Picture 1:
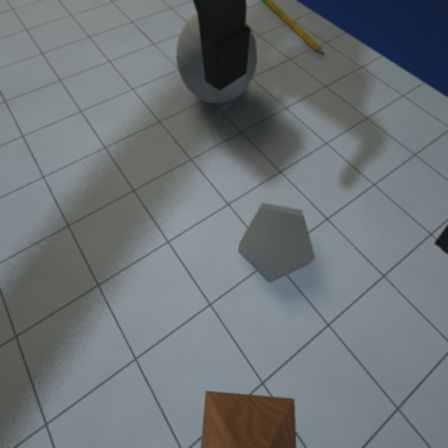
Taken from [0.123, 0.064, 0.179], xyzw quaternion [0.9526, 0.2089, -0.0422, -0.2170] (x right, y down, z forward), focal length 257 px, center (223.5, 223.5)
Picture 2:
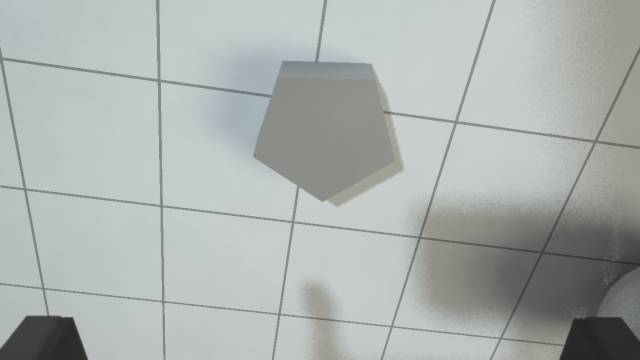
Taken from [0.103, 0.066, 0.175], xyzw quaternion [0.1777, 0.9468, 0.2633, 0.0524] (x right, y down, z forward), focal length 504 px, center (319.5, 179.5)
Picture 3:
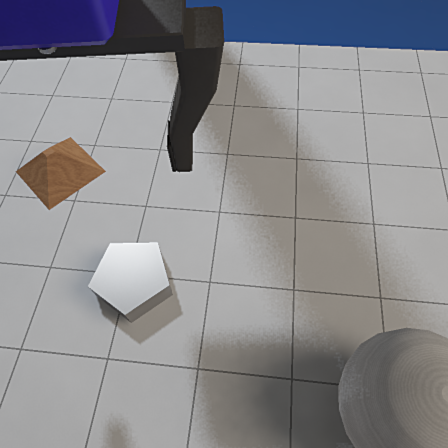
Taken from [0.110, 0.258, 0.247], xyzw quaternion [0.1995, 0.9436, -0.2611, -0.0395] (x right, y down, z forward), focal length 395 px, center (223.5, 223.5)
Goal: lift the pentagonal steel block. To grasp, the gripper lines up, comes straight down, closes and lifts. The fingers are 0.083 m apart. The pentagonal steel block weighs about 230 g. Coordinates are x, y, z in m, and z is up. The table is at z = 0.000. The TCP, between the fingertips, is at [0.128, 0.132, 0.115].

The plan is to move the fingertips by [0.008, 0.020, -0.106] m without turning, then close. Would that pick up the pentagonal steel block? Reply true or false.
true
